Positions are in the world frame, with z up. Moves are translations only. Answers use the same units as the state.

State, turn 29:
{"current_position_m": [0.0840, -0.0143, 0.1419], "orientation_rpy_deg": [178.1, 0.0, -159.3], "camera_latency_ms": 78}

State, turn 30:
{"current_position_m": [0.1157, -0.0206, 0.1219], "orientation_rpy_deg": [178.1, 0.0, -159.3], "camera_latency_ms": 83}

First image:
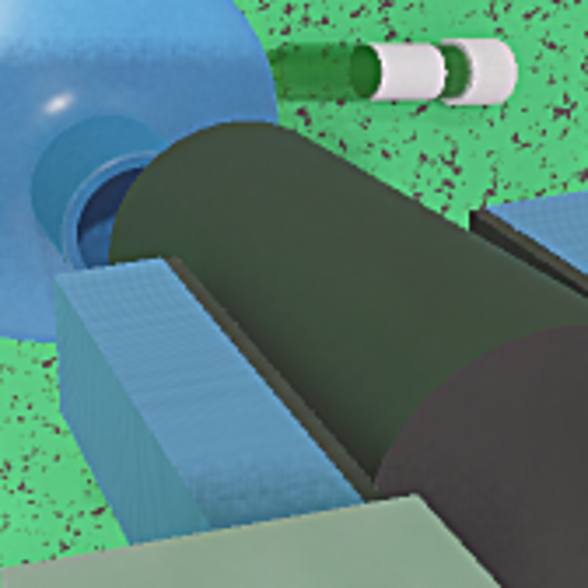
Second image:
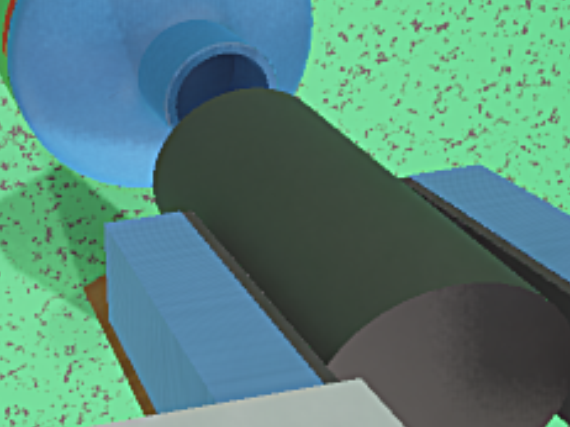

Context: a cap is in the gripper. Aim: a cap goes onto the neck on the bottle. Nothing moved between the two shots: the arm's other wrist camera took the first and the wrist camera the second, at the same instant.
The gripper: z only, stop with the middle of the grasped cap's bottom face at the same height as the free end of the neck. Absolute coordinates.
[0.1157, -0.0206, 0.1116]

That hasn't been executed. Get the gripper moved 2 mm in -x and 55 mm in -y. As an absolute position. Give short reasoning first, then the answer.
Now at [0.1157, -0.0206, 0.1219]
Move by [-0.0020, -0.0550, 0.0000]
x: 0.1157 - 0.0020 = 0.1137
y: -0.0206 - 0.0550 = -0.0756
z: 0.1219 + 0.0000 = 0.1219
=> [0.1137, -0.0756, 0.1219]

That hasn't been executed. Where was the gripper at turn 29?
[0.0840, -0.0143, 0.1419]
